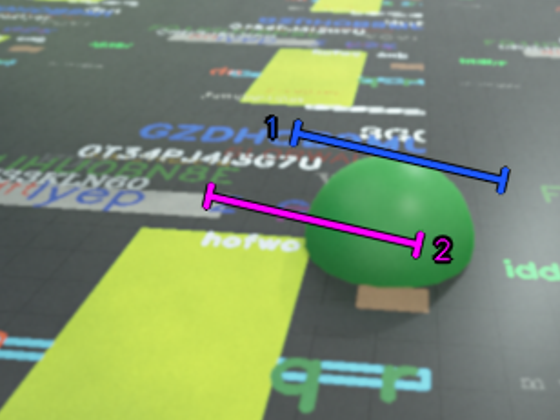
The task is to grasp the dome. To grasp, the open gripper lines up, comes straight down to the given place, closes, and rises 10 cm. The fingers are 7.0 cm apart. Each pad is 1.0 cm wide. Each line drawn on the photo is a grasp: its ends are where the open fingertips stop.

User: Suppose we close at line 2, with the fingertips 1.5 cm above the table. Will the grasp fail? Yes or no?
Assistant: Yes
